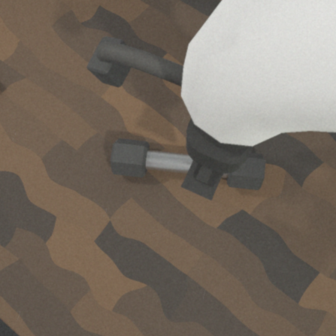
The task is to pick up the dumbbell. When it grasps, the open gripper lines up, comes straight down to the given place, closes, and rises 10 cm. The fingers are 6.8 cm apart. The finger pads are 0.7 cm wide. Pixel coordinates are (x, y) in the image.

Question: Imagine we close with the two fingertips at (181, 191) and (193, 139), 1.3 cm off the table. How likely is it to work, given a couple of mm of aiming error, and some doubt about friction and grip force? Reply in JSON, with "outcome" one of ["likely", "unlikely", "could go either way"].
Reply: {"outcome": "likely"}
